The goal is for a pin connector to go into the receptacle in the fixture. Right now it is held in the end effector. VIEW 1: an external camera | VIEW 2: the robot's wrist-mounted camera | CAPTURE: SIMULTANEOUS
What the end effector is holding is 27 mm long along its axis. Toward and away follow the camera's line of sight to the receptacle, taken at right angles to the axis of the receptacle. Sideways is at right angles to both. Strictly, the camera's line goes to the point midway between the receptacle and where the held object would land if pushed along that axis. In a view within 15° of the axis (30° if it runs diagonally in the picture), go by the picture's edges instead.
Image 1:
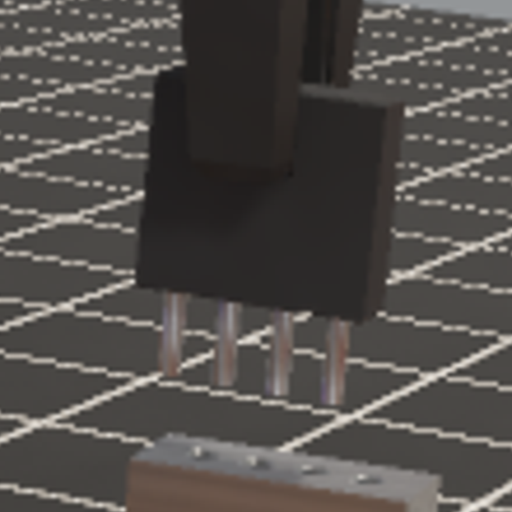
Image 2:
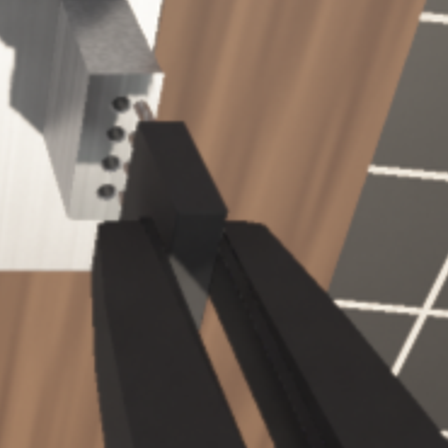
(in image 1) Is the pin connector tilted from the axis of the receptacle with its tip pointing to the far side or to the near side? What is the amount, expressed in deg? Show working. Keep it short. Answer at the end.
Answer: If it were straight, the pin connector would be seen about 77° from end-on
It's seen about 78° from end-on
Its rear end leans 78 - 77 = 1° to the far side, so its tip points to the near side
So: near side, 1 deg

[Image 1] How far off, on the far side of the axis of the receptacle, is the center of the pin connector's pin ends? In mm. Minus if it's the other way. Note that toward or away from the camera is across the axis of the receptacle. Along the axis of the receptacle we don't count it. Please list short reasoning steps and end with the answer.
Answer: Image 1: tip at [249, 387], receptacle at [285, 466]
Image 2: tip at [132, 151], receptacle at [113, 149]
Let g be the gap along the axis, d the offset away from image 1's camera, and s the offset to the right in image 1
s ≈ -3.7 mm
In image 1 it looks 6.6 mm out along the axis: 0.97 g + 0.25 d = 6.6
In image 2 it looks 2.2 mm across the axis (right is positive): 0.99 d - 0.12 s = 2.2
Solving: g = 6.3 mm, d = 1.8 mm
So: 1.8
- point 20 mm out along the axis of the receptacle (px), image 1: [302, 243]
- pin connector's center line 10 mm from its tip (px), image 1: [260, 276]
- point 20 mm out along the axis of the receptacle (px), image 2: [145, 235]
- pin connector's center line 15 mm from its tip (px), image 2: [161, 218]
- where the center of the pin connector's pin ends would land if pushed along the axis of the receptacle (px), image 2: [122, 126]
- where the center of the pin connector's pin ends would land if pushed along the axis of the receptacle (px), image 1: [243, 458]

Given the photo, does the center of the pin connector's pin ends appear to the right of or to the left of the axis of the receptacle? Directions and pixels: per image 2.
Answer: right

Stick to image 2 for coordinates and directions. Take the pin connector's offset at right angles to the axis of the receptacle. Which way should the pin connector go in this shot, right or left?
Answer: It should go left.
